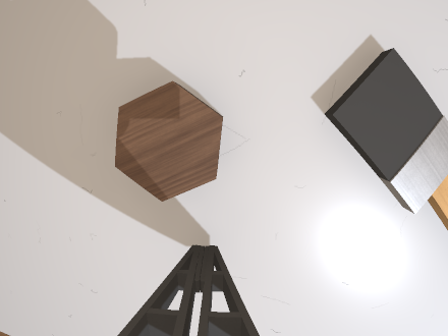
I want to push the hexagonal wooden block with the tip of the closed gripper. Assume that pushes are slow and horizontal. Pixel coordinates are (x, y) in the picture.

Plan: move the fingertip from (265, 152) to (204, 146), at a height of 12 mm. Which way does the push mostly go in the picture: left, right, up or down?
left

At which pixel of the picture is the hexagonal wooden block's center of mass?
(170, 140)

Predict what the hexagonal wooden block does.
It slides along with almost no turn.
